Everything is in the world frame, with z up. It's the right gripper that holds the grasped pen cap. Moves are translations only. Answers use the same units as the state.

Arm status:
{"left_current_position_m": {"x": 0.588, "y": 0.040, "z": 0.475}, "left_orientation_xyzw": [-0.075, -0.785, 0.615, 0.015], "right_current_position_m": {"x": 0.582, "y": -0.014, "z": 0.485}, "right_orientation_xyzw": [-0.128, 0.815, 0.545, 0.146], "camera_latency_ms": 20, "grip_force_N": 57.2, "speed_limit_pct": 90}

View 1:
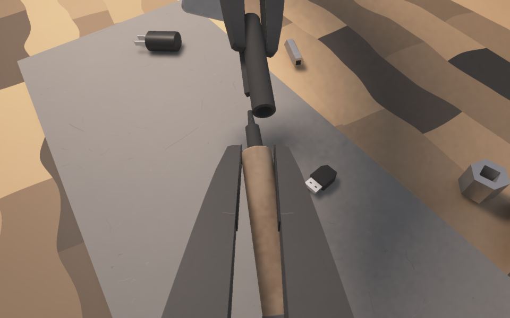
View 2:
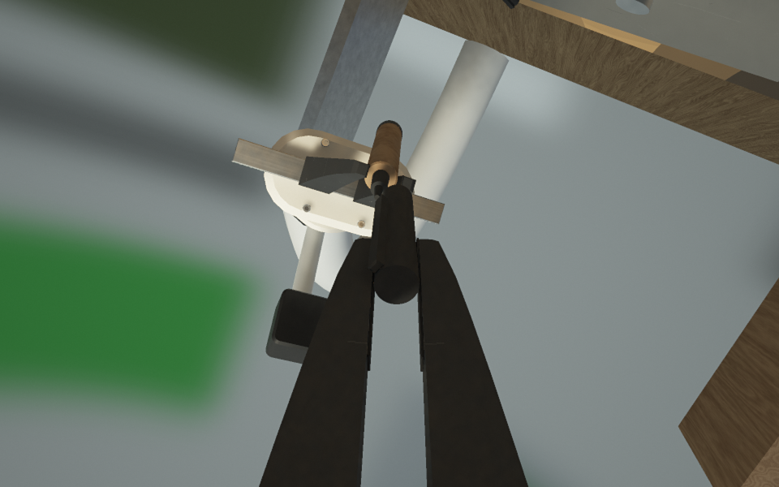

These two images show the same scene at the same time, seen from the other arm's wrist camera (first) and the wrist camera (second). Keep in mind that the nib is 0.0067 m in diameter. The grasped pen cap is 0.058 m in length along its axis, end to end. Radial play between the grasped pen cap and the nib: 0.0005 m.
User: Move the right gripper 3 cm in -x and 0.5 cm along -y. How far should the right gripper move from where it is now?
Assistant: {"x": -0.030, "y": -0.005, "z": 0.000}
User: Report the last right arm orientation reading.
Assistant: [-0.128, 0.815, 0.545, 0.146]
